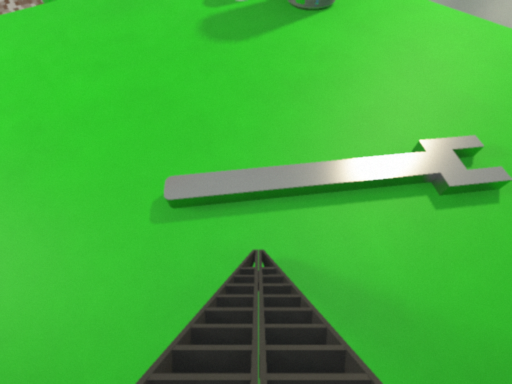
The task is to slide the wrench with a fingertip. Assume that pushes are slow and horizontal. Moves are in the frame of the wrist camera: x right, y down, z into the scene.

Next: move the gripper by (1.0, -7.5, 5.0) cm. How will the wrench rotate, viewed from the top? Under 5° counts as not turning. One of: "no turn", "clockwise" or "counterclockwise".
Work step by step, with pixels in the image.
The push goes from (258, 254) to (270, 140).
In the image, it goes mostly up.
The center of mass is at (347, 174).
The push's line passes left of the center of mass.
Pushing up, left of the center of mass, turns it clockwise.
Answer: clockwise
